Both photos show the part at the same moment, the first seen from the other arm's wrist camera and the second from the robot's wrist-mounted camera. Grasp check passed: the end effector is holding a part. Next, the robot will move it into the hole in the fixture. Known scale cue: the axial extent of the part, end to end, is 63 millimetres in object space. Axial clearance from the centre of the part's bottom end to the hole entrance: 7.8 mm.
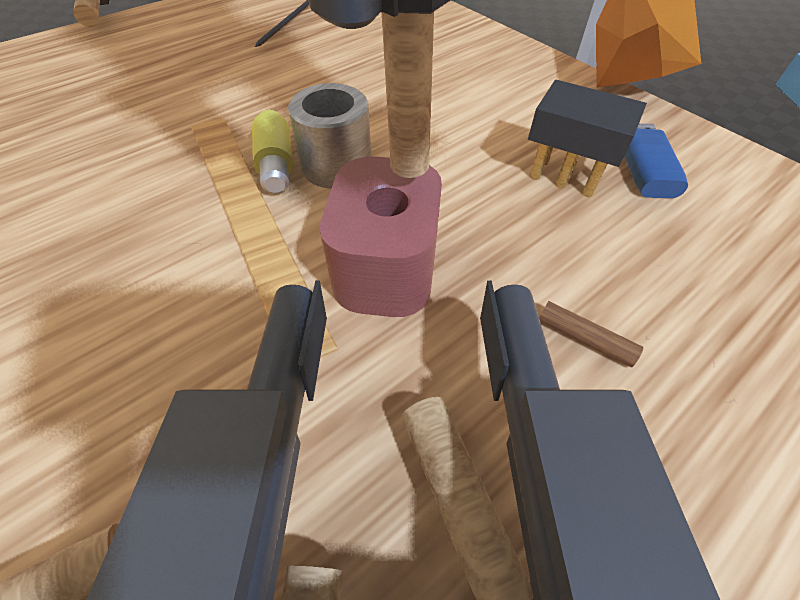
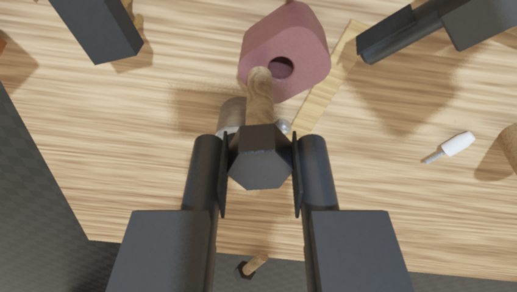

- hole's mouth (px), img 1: (387, 199)
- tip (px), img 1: (409, 164)
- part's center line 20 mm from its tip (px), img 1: (409, 107)
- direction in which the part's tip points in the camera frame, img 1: [0.02, 0.56, 0.83]
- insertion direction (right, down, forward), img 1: [-0.01, 0.58, 0.81]
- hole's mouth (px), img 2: (280, 69)
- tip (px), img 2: (259, 76)
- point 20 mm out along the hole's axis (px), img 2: (280, 91)
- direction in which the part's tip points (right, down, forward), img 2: [0.00, -0.71, 0.70]
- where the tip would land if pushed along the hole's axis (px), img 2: (260, 68)
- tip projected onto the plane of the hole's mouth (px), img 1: (409, 184)

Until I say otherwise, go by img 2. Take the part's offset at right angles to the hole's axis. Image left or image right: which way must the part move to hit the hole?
Image right

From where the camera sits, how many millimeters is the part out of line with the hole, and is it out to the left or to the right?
10.7 mm, to the left

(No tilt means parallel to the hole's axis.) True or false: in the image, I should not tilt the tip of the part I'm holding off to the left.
True

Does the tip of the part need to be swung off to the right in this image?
Yes.
